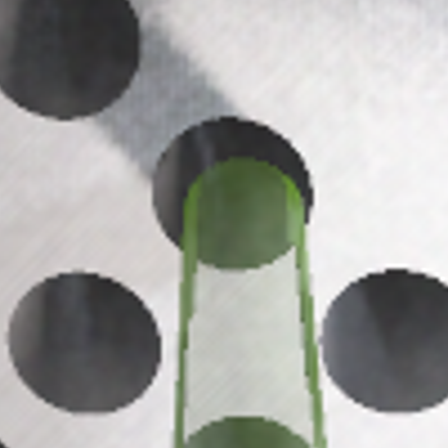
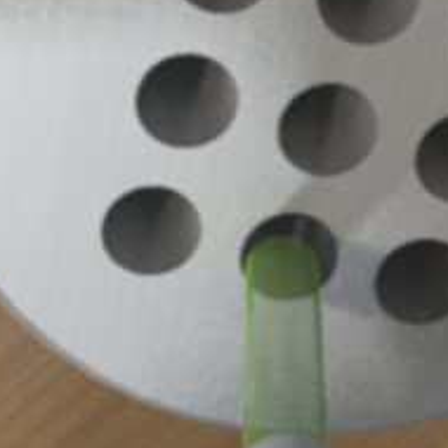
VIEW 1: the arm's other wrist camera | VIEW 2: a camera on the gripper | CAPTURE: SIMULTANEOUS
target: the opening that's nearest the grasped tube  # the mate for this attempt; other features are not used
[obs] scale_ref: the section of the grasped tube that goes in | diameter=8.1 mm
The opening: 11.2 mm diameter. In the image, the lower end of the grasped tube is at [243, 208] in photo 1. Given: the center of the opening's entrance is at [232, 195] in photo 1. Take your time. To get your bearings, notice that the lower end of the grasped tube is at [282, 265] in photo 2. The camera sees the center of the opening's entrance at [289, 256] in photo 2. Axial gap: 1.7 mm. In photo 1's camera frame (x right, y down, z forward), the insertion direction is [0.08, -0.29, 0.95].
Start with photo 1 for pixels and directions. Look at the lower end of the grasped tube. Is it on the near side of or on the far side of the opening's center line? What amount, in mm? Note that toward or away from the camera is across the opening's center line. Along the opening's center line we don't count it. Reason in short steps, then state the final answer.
Photo 1: leading end at [243, 208], opening at [232, 195]
Photo 2: leading end at [282, 265], opening at [289, 256]
Let g be the gap along the axis, d the offset away from photo 1's camera, and s the offset to the right in photo 1
s ≈ 1.0 mm
In photo 1 it looks 0.7 mm out along the axis: 0.35 g + 0.94 d - 0.01 s = 0.7
In photo 2 it looks 0.7 mm out along the axis: 0.48 g - 0.88 d - 0.04 s = 0.7
Solving: g = 1.7 mm, d = 0.1 mm
So: 0.1 mm to the far side

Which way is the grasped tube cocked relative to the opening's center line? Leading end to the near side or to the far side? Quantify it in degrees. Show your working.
If it were straight, the grasped tube would be seen about 21° from end-on
It's seen about 23° from end-on
Its rear end leans 23 - 21 = 2° to the far side, so its leading end points to the near side
So: 2° to the near side

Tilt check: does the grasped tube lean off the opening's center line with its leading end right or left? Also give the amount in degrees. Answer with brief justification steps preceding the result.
Leading end at [243, 208]
30 mm back along its center line: [249, 424]
If it were straight, that would be at [190, 397]
The difference has a component of 64.0 px right
At about 18.59 px/mm, that's 64.0 / 18.59 = 3.4 mm
Its rear end leans asin(3.4 / 30) = 7° that way, so its leading end points left
So: 7° left
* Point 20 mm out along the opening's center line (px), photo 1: [197, 307]
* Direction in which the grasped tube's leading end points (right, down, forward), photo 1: [-0.03, -0.34, 0.94]
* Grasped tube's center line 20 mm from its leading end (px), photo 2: [283, 357]
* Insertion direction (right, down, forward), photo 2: [-0.13, -0.44, 0.89]
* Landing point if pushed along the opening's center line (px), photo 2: [280, 258]
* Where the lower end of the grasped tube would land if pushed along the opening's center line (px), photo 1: [246, 200]
